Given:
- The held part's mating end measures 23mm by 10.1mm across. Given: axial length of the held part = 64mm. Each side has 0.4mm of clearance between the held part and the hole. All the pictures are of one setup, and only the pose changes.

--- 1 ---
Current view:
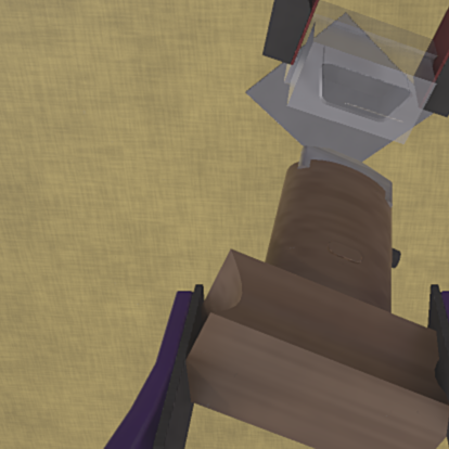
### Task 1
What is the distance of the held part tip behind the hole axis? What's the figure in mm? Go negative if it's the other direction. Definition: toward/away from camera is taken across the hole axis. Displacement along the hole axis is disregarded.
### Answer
10.4
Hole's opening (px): (360, 94)
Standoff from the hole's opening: 14.0 mm

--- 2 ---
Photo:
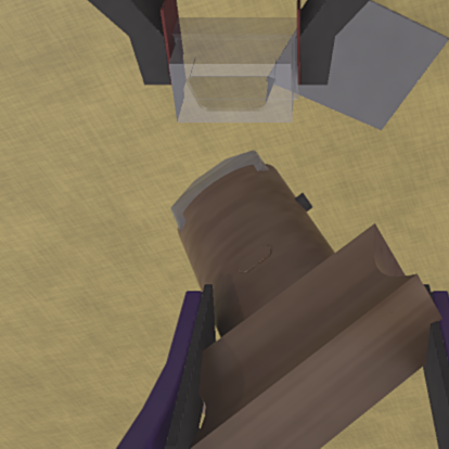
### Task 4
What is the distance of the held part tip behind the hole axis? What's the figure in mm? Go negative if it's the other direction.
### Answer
1.9
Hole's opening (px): (232, 93)
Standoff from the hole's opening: 31.1 mm

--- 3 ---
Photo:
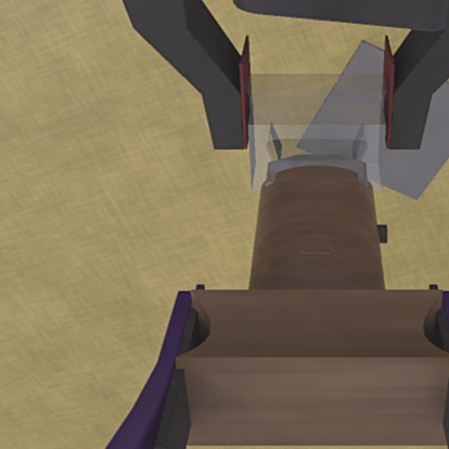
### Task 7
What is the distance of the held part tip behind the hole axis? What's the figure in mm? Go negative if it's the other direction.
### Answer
0.0
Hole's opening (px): (316, 159)
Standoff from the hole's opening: 1.0 mm

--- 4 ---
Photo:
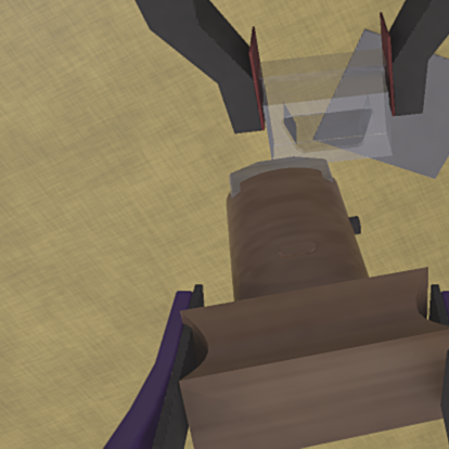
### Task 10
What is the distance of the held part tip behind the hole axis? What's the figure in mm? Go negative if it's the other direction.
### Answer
-1.2
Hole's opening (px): (329, 131)
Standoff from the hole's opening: 16.5 mm

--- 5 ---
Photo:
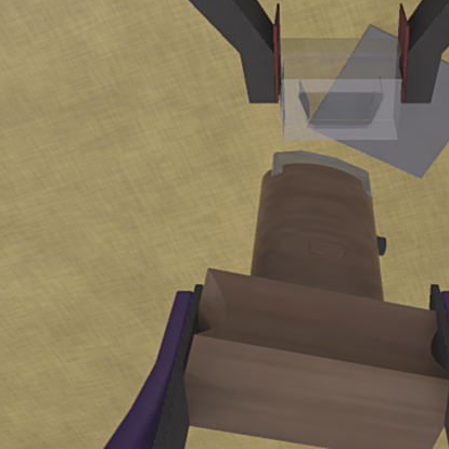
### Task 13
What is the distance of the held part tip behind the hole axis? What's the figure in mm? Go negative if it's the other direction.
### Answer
-1.7
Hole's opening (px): (341, 110)
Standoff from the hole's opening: 26.0 mm

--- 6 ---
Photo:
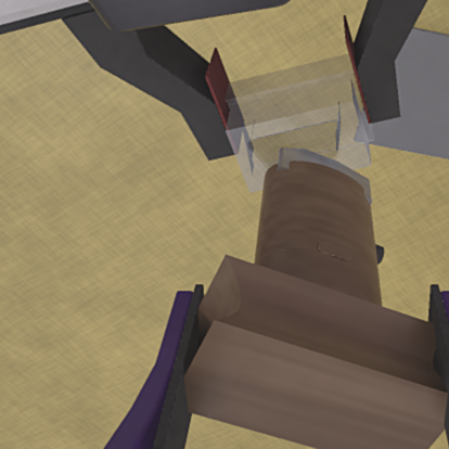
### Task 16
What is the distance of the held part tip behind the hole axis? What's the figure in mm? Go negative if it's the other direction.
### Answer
-0.9
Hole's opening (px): (299, 148)
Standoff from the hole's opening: 6.7 mm

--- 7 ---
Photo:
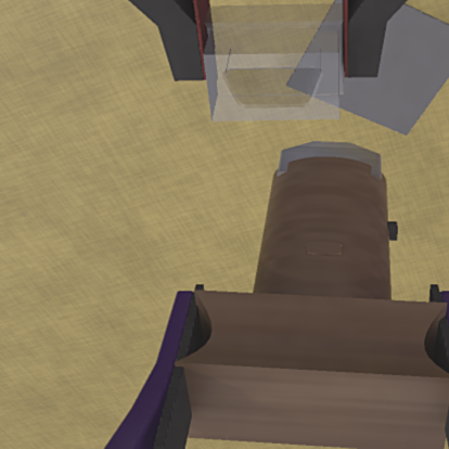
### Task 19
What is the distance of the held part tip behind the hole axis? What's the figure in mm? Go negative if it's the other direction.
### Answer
9.0
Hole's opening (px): (273, 88)
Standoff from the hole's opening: 11.9 mm

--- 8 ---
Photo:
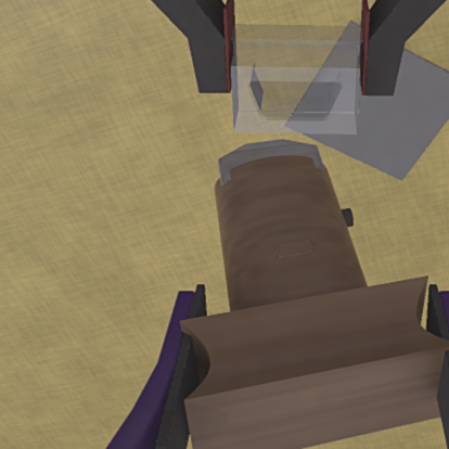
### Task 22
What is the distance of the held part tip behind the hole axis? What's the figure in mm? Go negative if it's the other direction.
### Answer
3.5
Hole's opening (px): (295, 101)
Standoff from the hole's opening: 17.4 mm
